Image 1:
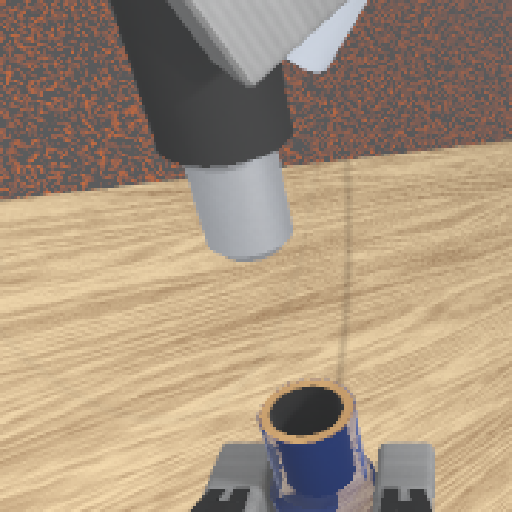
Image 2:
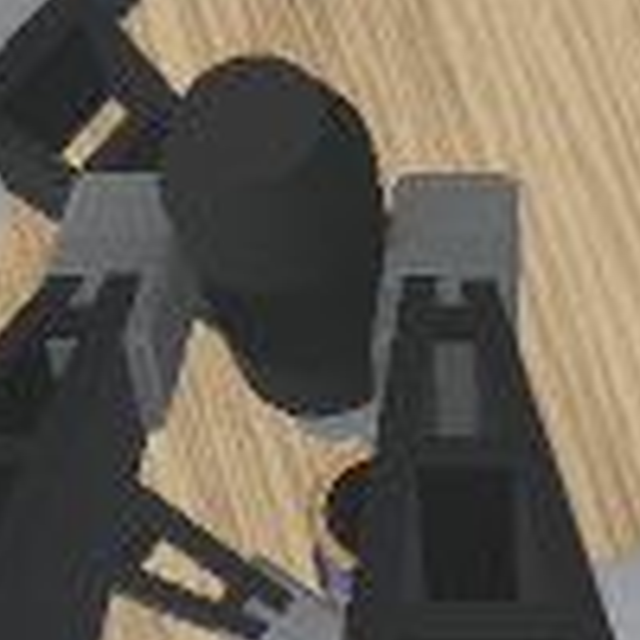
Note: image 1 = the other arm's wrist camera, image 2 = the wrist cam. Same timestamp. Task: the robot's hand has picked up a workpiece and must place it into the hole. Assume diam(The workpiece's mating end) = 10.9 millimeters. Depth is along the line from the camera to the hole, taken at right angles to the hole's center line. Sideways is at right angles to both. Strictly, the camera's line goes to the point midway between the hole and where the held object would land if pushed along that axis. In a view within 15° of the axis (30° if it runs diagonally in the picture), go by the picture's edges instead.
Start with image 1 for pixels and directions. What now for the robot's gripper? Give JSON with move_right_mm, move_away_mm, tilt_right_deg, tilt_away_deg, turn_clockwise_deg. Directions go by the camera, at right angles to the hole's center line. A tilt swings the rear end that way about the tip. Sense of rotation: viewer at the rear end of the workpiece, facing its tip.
{"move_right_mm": 1.9, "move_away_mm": 1.1, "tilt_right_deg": 0, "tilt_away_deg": 0, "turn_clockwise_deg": 0}
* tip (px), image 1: [252, 245]
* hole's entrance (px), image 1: [306, 410]
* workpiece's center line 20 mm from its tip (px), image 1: [211, 81]
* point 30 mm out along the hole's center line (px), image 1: [266, 238]
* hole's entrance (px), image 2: [377, 508]
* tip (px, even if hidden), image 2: [341, 391]
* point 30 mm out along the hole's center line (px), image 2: [345, 412]
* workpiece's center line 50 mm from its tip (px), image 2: [254, 130]
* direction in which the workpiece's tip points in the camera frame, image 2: [0.00, 0.46, 0.89]
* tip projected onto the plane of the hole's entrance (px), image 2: [374, 489]
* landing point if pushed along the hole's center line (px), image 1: [295, 417]
